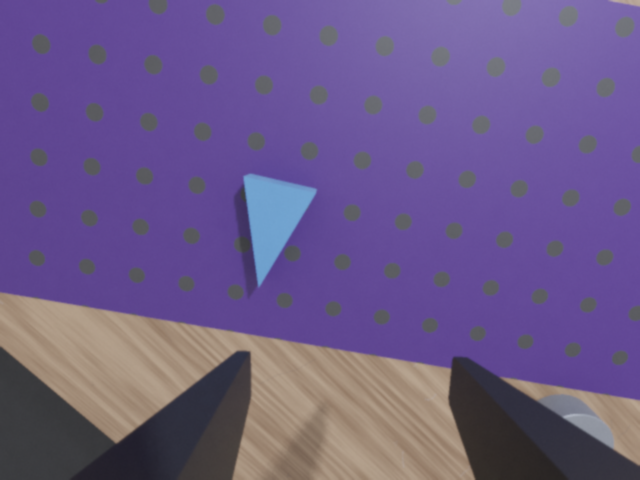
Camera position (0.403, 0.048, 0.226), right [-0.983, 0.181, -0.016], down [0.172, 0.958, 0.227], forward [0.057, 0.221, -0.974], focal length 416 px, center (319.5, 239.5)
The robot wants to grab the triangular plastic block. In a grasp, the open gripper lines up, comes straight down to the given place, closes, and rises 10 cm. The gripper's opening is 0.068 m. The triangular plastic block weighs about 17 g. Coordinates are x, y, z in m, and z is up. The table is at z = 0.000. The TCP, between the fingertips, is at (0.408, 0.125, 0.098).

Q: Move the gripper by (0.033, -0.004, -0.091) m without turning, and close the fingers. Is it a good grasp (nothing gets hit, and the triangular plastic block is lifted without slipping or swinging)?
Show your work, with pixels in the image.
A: Open fingertips: (221, 288) and (343, 291)
Their height above the table: 0.007 m
Way in: clear.
The fingers overlap it by 0.012 m from their tips.
Width at the pads: 0.002 m
Once gripped, the pads press on it about 20° from head-on.
Weight: about 17 g
Center of mass: (274, 217), 0.035 m horizontally from the middle of where it's gripped
The pads can hold that.
Answer: Yes

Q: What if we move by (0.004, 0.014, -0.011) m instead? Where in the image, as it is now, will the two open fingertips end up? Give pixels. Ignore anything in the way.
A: (254, 392) and (435, 397)

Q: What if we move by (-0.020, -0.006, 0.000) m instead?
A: (305, 348) and (507, 354)
